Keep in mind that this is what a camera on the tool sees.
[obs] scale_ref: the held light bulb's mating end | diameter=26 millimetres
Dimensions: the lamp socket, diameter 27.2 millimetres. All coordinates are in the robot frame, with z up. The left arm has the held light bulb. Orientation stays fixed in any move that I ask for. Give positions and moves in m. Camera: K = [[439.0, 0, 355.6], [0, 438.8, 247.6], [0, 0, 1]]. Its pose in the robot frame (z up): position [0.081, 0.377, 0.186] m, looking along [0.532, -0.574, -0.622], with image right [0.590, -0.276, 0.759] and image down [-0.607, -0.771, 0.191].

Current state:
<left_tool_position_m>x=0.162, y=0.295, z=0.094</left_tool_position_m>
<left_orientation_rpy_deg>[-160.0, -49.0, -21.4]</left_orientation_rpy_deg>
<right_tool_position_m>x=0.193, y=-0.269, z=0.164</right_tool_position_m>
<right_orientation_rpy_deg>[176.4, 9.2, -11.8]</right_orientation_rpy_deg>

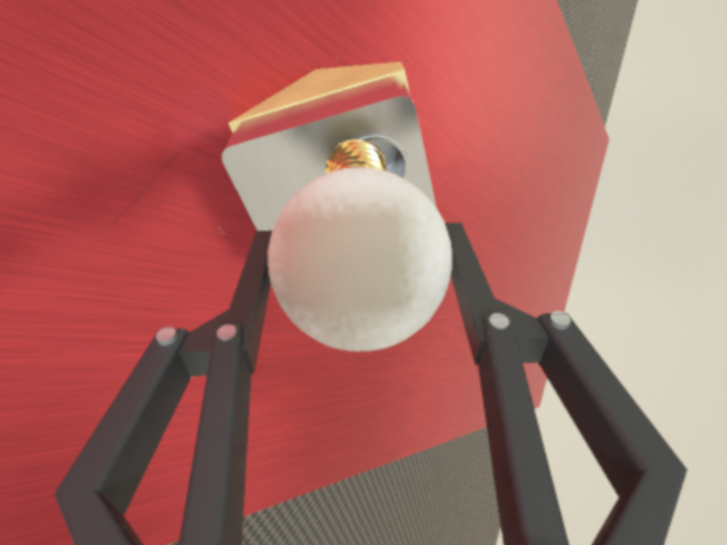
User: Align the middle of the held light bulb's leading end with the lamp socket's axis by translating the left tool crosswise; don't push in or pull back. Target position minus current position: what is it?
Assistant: x=0.005, y=-0.005, z=0.005
